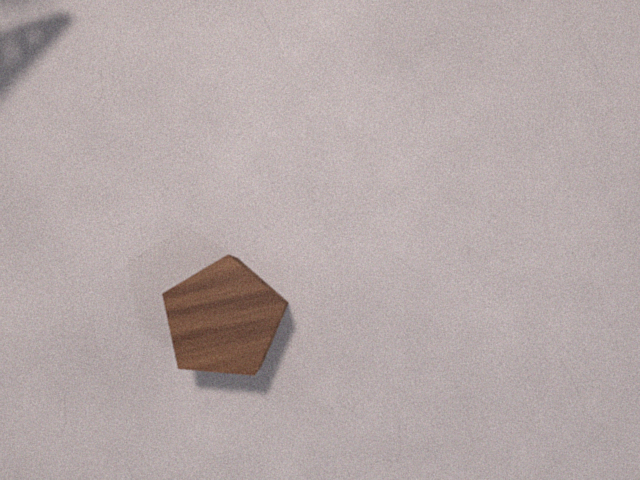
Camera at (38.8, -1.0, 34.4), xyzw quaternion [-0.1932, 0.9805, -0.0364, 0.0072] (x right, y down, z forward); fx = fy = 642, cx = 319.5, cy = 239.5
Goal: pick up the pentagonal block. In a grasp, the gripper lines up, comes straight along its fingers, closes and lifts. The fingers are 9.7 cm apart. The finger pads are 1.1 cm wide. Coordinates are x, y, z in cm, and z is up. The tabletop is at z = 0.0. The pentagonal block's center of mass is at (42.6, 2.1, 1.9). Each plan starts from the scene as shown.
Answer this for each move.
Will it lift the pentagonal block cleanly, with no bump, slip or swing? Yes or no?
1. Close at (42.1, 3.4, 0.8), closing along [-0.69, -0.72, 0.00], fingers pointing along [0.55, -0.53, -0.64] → Yes
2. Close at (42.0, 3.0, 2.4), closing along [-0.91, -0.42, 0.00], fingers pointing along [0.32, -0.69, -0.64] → Yes
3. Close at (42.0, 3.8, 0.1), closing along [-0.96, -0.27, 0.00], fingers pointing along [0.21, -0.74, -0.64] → No
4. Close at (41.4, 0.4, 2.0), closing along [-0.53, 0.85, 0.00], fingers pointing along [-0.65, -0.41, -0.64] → Yes
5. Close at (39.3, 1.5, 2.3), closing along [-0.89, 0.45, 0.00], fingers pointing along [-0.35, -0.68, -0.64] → No
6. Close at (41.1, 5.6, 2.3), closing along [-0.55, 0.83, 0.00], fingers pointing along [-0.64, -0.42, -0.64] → No
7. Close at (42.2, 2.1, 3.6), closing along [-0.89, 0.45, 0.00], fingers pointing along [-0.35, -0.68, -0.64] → Yes
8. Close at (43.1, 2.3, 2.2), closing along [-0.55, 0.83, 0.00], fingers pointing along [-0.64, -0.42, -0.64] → Yes
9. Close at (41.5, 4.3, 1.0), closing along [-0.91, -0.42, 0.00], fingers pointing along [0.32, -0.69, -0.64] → Yes
